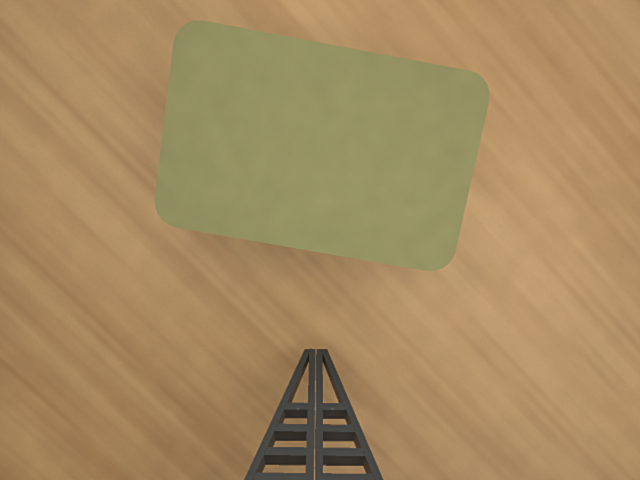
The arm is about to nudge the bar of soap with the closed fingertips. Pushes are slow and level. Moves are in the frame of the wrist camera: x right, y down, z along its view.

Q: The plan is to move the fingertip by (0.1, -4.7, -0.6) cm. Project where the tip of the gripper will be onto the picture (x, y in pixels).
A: (318, 204)

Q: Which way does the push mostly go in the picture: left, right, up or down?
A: up

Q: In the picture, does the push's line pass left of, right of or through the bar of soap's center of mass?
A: Through it

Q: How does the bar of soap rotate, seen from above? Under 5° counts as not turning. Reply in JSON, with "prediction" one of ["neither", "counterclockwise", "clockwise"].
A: {"prediction": "neither"}

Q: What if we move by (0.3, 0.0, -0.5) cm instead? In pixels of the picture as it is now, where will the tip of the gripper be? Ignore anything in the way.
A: (324, 356)

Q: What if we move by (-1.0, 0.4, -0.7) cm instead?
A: (282, 373)

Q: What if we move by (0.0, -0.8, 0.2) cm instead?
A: (316, 325)
